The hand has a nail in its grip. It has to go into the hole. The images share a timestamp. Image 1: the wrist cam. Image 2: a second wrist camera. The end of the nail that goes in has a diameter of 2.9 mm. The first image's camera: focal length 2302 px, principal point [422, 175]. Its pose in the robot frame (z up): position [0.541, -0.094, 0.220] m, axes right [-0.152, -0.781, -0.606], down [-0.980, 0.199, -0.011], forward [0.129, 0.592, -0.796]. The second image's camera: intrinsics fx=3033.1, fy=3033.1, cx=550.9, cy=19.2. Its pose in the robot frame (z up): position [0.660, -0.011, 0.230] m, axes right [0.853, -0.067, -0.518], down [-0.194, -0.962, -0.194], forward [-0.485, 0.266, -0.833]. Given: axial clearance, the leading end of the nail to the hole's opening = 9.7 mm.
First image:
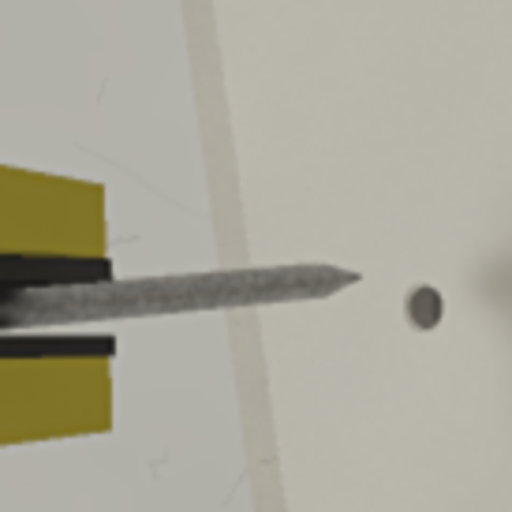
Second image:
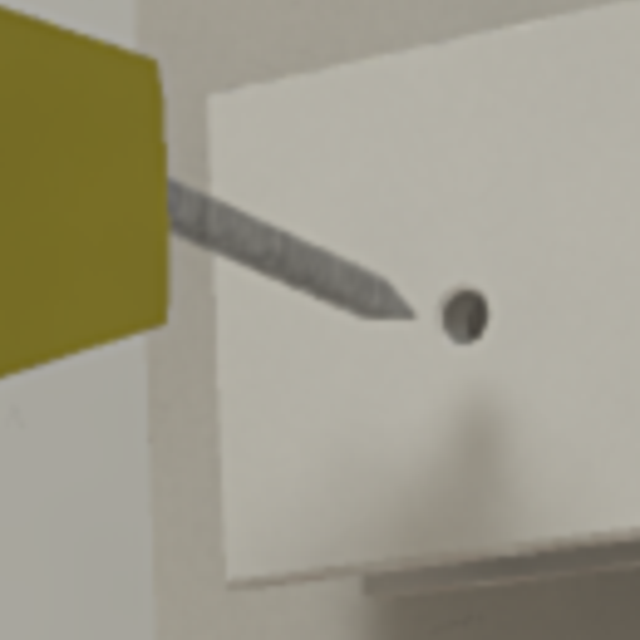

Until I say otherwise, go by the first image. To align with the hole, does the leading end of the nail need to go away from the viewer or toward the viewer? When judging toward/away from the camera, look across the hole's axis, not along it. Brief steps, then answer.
The first image: tip at [360, 276], hole at [423, 307]
The second image: tip at [413, 316], hole at [462, 316]
Let g be the gap along the axis, d the offset away from the first image's camera, and s the offset downward in the first image
s ≈ -2.8 mm
In the first image it looks 5.0 mm out along the axis: 0.61 g + 0.8 d + 0.01 s = 5.0
In the second image it looks 0.6 mm across the axis (down is positive): -0.98 d + 0.18 s = 0.6
Solving: g = 9.7 mm, d = -1.1 mm
Answer: away
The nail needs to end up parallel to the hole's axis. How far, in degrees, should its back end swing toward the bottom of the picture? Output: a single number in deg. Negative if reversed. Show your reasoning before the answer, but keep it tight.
Tip at [360, 276]
30 mm back along its center line: [54, 305]
If it were straight, that would be at [94, 287]
The difference has a component of 16.0 px toward the bottom of the picture
At about 14.02 px/mm, that's 16.0 / 14.02 = 1.1 mm
Its back end leans asin(1.1 / 30) = 2° that way, so its tip points toward the top of the picture
Answer: -2
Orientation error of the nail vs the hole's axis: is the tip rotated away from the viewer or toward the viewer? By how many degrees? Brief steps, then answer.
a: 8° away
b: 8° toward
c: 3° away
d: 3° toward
If it were straight, the nail would be seen about 39° from end-on
It's seen about 47° from end-on
Its back end leans 47 - 39 = 8° away from the viewer, so its tip points toward the viewer
Answer: b
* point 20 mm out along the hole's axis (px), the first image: [268, 316]
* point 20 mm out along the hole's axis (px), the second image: [280, 279]
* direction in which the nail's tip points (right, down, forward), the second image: [0.54, 0.34, 0.77]
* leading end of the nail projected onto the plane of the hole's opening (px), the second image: [497, 333]
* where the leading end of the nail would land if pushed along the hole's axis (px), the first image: [432, 274]
